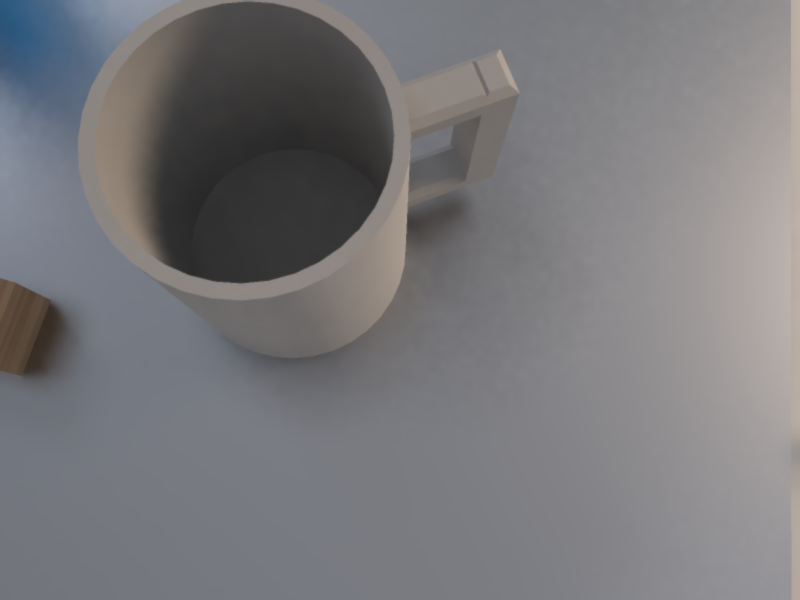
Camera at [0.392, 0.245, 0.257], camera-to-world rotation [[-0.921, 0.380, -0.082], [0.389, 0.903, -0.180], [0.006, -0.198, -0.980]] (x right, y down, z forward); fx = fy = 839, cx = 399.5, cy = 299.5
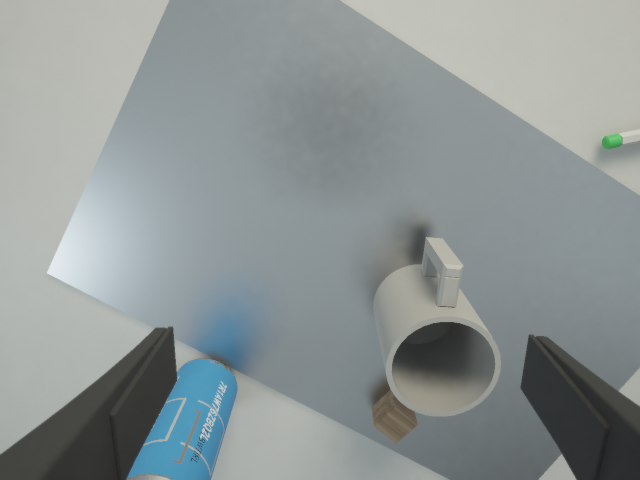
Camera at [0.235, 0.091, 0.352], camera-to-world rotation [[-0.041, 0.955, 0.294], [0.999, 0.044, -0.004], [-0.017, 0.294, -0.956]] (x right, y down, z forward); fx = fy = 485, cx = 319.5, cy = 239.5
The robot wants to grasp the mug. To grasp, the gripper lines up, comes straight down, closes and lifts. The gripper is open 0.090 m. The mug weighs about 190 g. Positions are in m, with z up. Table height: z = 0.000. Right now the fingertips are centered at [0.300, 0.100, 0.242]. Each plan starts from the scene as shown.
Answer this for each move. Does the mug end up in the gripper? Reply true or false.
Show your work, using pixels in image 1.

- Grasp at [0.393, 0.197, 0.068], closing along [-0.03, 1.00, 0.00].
Open fingertips: [235, 113] and [388, 461]
Their height above the table: 0.068 m
Way in: clear.
The fingers overlap it by 0.022 m from their tips.
Width at the pads: 0.004 m
Once gripped, the pads press on it about 10° from head-on.
Weight: about 190 g
Center of mass: [300, 202], 0.033 m horizontally from the middle of where it's gripped
The pads can hold that.
Answer: true

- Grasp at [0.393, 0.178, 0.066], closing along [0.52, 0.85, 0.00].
Open fingertips: [243, 394] and [311, 35]
Their height above the table: 0.066 m
Way in: clear.
The fingers overlap it by 0.024 m from their tips.
Width at the pads: 0.070 m
Once gripped, the pads press on it head-on.
Weight: about 190 g
Center of mass: [300, 202], 0.004 m horizontally from the middle of where it's gripped
The pads can hold that.
Answer: true

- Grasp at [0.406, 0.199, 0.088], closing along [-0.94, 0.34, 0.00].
Open fingertips: [27, 298] and [464, 275]
Their height above the table: 0.088 m
Way in: clear.
The fingers overlap it by 0.002 m from their tips.
They meet a corner or a slope.
That's too steep for friction to hold.
Answer: false
